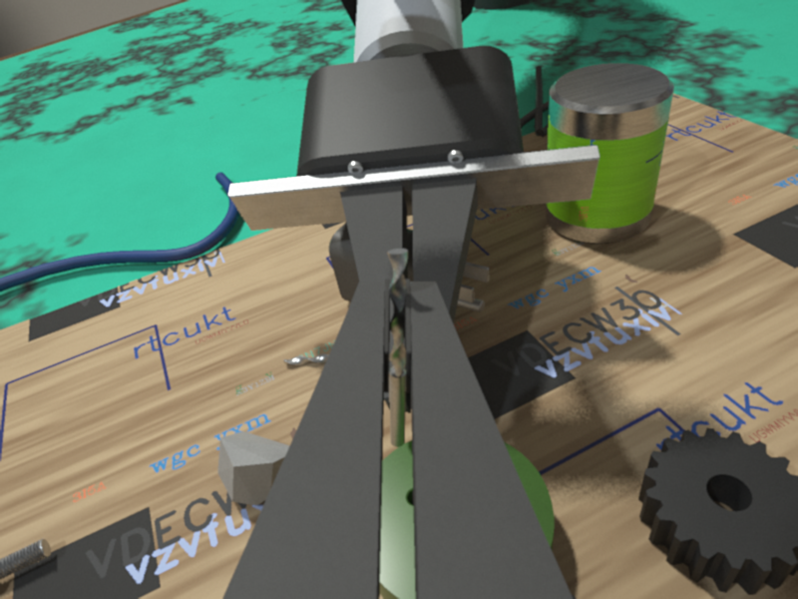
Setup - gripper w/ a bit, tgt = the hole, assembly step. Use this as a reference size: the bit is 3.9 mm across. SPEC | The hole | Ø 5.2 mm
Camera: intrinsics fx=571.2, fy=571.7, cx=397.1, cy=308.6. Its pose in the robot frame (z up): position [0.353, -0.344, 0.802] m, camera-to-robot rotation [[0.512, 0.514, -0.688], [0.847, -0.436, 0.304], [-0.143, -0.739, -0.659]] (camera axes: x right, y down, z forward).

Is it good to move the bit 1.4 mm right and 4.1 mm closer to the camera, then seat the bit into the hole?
No. Tilt the bit's top 8° left, pivoting on its lower end. Then make that move, and guide it straight in.
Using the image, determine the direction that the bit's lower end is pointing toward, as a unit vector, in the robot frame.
[-0.07, -0.12, -0.99]
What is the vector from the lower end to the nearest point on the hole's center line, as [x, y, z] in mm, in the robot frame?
[4.4, -0.1, 0.0]
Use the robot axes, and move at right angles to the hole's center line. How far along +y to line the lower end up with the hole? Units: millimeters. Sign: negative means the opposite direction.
-0.1
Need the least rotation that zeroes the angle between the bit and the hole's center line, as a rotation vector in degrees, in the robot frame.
[7, -4, 0]
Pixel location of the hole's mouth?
(416, 496)
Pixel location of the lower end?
(397, 441)
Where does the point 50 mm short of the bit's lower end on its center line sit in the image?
(397, 296)
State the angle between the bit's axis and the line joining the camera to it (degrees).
35°
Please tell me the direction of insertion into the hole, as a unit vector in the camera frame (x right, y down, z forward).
[0.14, 0.74, 0.66]
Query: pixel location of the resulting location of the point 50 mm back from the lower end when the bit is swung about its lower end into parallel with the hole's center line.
(362, 298)
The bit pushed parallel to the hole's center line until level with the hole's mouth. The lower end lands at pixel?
(408, 485)
